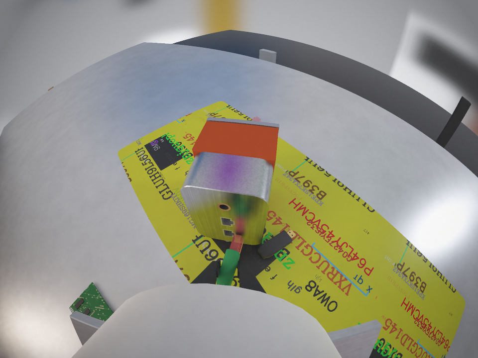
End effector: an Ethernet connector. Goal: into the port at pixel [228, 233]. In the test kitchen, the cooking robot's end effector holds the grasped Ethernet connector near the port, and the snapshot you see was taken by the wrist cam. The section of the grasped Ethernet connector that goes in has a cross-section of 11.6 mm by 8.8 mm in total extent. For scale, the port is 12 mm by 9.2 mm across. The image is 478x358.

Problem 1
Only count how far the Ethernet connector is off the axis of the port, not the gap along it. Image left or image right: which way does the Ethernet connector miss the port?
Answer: Image right
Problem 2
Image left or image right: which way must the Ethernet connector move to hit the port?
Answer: Image left
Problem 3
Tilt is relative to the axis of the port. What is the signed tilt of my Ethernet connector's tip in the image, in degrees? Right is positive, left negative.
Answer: 5°
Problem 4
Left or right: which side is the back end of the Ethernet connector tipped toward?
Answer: Left
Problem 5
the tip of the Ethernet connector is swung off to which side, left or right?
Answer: right
